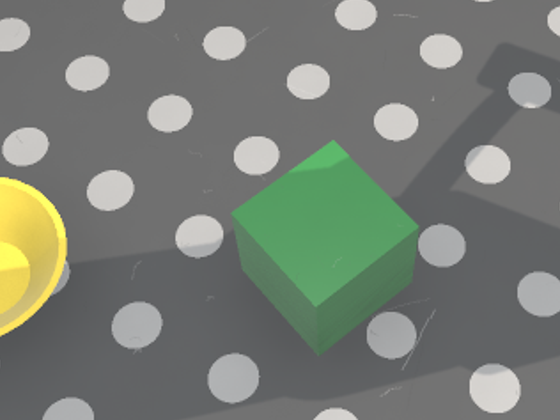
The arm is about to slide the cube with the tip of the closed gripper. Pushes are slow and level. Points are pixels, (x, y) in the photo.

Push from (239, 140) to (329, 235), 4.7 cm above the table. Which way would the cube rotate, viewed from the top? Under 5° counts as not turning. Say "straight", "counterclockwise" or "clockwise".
straight
